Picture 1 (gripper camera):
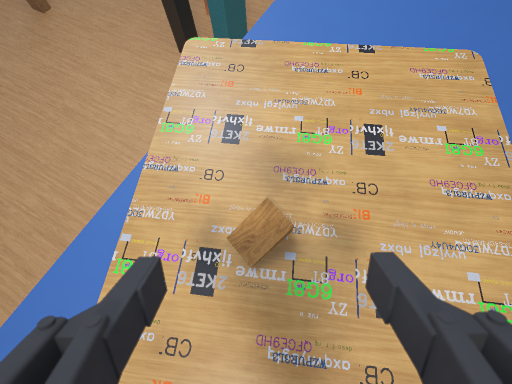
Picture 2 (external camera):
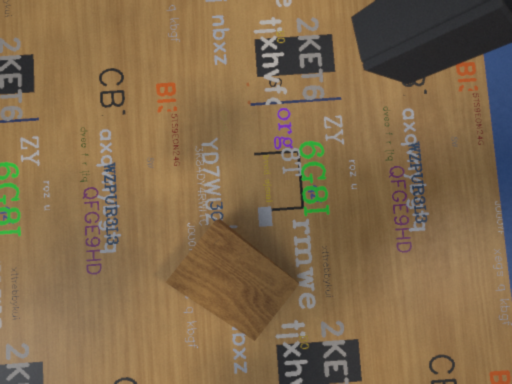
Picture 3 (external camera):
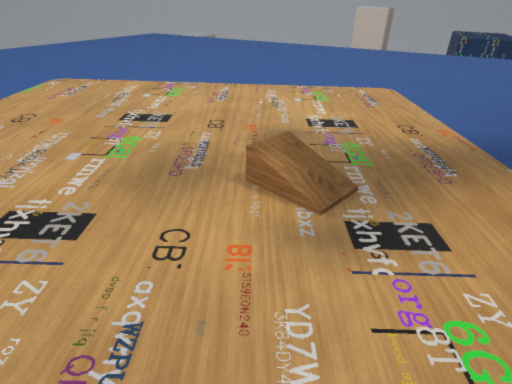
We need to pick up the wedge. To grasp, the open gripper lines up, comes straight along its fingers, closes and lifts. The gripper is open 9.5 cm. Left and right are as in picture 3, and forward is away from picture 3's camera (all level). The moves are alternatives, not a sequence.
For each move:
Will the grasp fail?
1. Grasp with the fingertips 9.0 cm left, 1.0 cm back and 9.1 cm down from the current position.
Yes
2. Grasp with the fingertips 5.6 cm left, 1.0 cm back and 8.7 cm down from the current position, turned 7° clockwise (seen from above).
Yes
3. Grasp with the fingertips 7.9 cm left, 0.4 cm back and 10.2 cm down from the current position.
Yes
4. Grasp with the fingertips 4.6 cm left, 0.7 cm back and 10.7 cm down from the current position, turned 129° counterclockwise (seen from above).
No
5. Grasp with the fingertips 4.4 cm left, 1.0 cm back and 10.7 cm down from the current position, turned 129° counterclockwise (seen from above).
No
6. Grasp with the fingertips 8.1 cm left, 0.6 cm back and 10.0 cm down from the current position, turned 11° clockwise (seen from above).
Yes
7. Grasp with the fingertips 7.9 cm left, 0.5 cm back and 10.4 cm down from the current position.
Yes
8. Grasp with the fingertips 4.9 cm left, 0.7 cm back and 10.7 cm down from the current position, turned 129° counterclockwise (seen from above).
No
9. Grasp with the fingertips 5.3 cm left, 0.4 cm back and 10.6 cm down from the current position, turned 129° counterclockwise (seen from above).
No
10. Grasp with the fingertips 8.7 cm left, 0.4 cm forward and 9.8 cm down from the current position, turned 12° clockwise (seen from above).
Yes
